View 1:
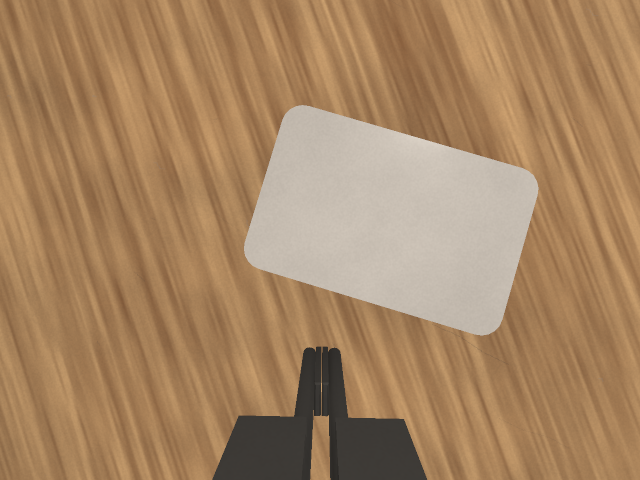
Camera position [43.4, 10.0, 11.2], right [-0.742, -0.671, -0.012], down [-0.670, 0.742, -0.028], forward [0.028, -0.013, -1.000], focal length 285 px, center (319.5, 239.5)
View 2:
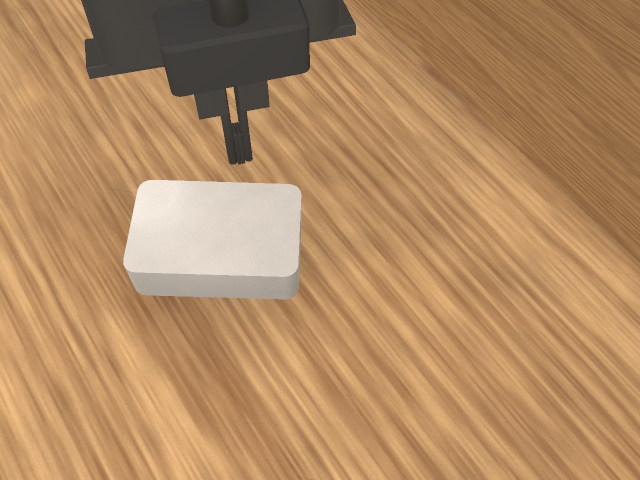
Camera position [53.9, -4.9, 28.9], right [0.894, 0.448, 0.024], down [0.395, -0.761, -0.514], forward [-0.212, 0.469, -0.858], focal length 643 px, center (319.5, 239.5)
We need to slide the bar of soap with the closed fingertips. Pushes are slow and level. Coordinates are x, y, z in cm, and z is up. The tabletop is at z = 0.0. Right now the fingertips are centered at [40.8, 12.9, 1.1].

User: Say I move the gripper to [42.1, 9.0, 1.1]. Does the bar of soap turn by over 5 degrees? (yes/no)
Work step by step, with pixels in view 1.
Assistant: The push goes from [321, 359] to [368, 251].
In view 1, it goes mostly up.
The center of mass is at [382, 222].
The push's line passes through the center of mass.
Pushing up, through the center of mass, slides it with almost no turn.
Answer: no

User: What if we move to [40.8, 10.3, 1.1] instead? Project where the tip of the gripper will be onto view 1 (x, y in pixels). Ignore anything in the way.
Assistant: [371, 304]

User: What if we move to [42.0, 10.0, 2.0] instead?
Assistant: [354, 278]
